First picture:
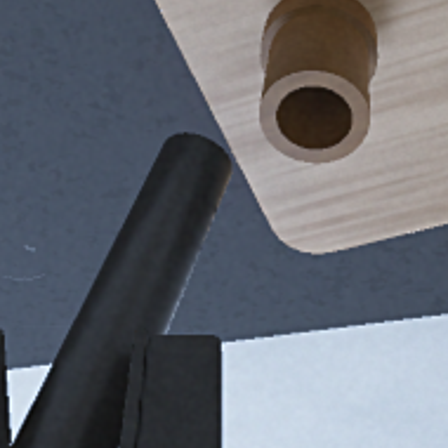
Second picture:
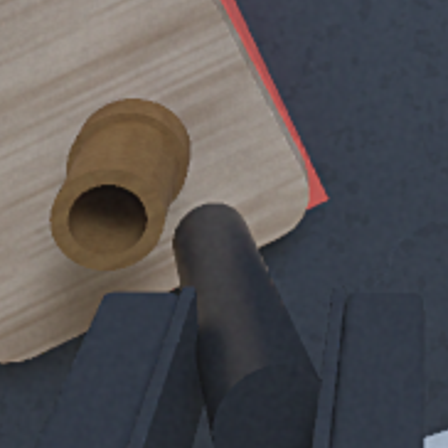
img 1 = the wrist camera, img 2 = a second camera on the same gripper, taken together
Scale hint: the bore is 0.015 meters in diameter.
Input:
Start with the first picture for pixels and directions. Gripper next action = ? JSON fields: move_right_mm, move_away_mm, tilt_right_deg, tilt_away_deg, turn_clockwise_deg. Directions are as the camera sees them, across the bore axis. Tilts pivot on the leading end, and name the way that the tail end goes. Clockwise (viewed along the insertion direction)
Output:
{"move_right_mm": 20.6, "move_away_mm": -4.1, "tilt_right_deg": 9, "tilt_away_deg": -12, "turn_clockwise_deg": 0}
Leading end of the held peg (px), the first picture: (197, 159)
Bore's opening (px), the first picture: (314, 118)
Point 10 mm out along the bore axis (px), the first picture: (311, 149)
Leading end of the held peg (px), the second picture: (211, 240)
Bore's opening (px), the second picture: (107, 220)
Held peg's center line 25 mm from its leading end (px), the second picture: (227, 289)
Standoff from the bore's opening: 14 mm
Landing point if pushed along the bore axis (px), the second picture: (216, 204)
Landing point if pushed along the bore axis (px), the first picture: (208, 117)
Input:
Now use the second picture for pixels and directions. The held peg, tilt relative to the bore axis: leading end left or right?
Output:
Left
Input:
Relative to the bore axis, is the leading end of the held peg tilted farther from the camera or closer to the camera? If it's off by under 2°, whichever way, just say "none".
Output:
Farther
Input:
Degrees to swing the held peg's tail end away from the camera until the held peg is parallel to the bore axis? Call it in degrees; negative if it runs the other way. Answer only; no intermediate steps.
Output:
+13.3
